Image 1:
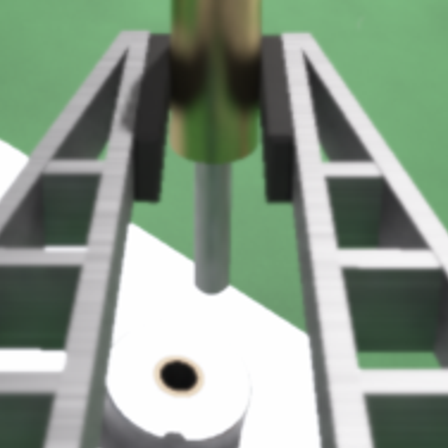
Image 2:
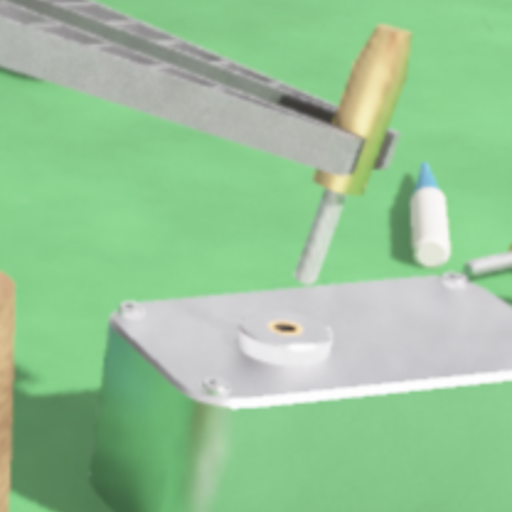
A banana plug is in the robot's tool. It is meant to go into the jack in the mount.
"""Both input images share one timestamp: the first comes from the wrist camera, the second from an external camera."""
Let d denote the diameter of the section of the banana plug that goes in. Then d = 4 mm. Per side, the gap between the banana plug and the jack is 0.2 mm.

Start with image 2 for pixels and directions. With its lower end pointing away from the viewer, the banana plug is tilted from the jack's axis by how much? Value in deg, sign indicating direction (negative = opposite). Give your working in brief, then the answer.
If it were straight, the banana plug would be seen about 68° from end-on
It's seen about 76° from end-on
Its top leans 76 - 68 = 8° away from the viewer, so its lower end points toward the viewer
So: -8

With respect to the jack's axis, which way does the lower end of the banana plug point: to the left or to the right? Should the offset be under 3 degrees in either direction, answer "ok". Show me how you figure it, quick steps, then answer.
Lower end at (303, 281)
30 mm back along its center line: (361, 120)
If it were straight, that would be at (331, 120)
The difference has a component of 29.9 px to the right
At about 5.99 px/mm, that's 29.9 / 5.99 = 5.0 mm
Its top leans asin(5.0 / 30) = 10° that way, so its lower end points to the left
So: Left

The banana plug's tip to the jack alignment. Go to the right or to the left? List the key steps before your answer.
Lower end at (303, 281), jack at (285, 328)
Gap along the axis ≈ 10.6 mm
Pushed straight in, it lands at (293, 334)
Its miss has a component of 9.5 px to the right
Scale that way ≈ 5.65 px/mm
Offset = 9.5 / 5.65 = 1.7 mm
So: Left

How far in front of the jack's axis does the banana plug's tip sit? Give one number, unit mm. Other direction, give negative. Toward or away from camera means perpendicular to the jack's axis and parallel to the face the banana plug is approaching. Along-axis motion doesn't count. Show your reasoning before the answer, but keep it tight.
Image 2: lower end at (303, 281), jack at (285, 328)
Image 1: lower end at (211, 288), jack at (178, 376)
Let g be the gap along the axis, d the offset away from image 2's camera, and s the offset to the right in image 2
s ≈ 1.7 mm
In image 2 it looks 8.8 mm out along the axis: 0.92 g + 0.39 d = 8.8
In image 1 it looks 1.2 mm across the axis (right is positive): -0.84 d - 0.54 s = 1.2
Solving: g = 10.6 mm, d = -2.5 mm
So: 2.5
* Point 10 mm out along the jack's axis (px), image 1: (195, 307)
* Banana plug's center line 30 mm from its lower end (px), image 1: (215, 34)
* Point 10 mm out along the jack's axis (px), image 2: (294, 277)
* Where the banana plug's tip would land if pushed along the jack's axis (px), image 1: (193, 360)
